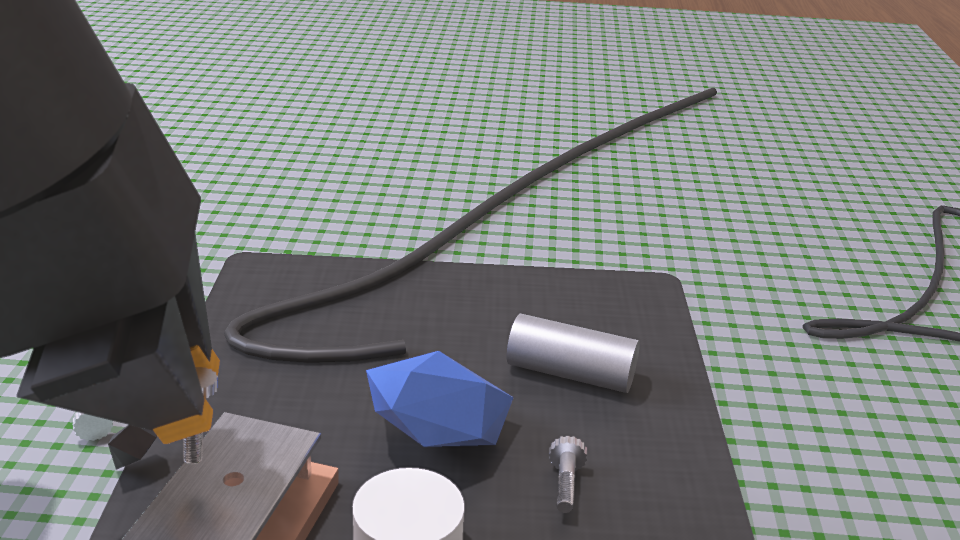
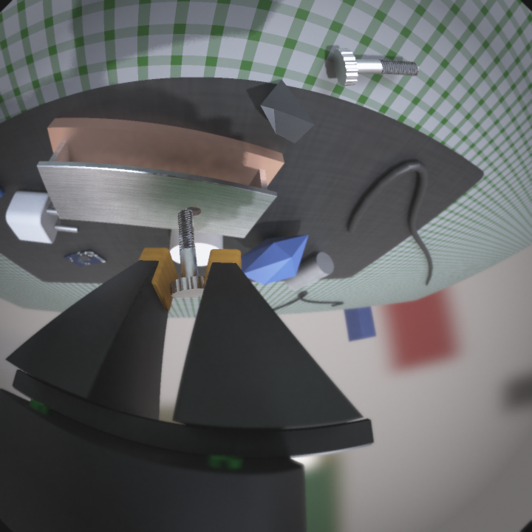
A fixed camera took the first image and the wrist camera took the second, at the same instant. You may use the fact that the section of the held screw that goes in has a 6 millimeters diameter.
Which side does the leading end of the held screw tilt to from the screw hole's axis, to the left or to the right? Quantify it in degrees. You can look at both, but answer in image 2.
Left, 7 degrees

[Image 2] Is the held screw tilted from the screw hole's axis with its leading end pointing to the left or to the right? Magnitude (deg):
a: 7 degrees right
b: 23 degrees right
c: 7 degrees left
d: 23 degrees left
c
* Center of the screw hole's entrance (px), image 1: (233, 479)
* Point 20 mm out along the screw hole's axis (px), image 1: (228, 432)
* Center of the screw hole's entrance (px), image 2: (193, 211)
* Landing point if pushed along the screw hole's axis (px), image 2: (187, 193)

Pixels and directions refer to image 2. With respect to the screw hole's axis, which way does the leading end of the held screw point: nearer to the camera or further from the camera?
Nearer

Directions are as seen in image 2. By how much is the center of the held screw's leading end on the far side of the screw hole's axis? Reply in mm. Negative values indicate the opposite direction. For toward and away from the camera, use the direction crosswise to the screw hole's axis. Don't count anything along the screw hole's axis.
-11.7

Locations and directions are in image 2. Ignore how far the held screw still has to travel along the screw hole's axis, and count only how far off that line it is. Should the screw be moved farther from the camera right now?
Yes
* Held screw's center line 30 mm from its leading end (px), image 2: (191, 290)
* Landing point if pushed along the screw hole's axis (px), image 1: (195, 481)
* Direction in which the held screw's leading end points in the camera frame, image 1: [-0.13, 0.91, 0.40]
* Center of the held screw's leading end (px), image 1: (192, 459)
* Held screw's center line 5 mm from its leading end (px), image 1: (193, 446)
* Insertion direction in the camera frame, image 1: [-0.04, 0.86, 0.50]
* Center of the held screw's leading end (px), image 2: (185, 212)
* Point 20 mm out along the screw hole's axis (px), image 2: (191, 251)

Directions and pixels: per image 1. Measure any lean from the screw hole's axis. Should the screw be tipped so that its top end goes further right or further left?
left

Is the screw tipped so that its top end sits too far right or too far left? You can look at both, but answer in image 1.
right
